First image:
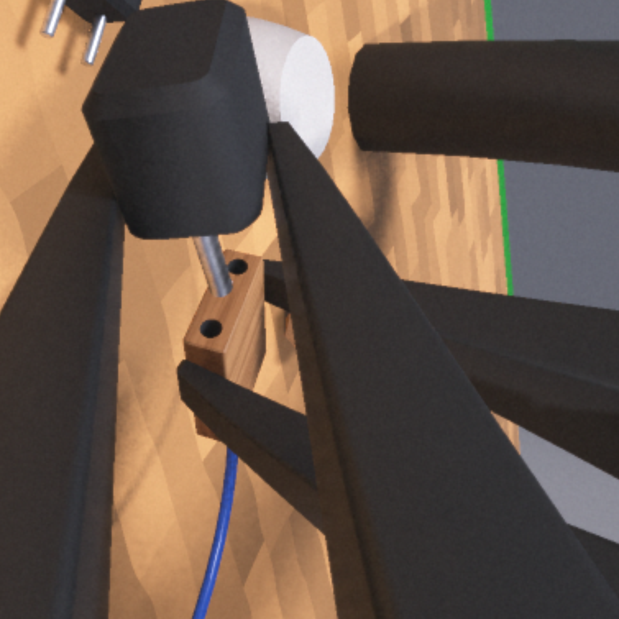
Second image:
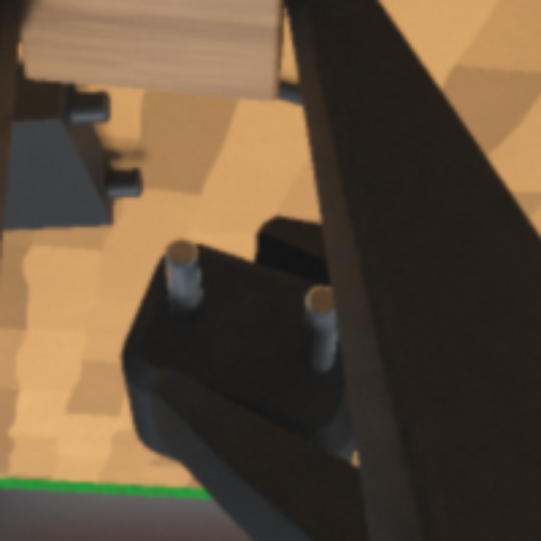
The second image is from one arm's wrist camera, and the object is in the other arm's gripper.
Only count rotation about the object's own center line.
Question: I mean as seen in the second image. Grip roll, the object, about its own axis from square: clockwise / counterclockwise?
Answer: Counterclockwise
